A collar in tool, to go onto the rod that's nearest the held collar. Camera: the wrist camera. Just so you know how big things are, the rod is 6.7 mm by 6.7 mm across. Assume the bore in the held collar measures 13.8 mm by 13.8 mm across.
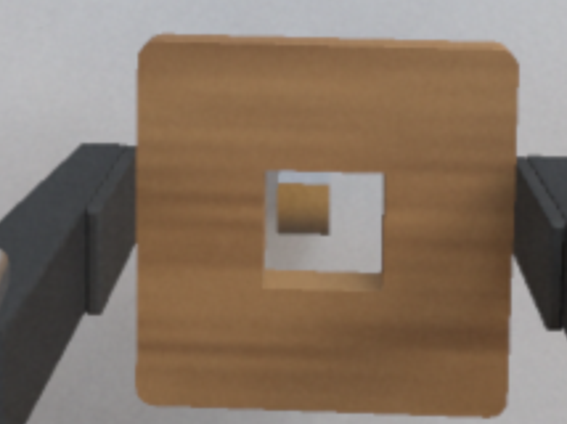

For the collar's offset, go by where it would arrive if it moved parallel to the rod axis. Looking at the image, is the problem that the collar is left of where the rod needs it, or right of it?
It's right of it.
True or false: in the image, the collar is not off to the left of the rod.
True
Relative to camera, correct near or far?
Far
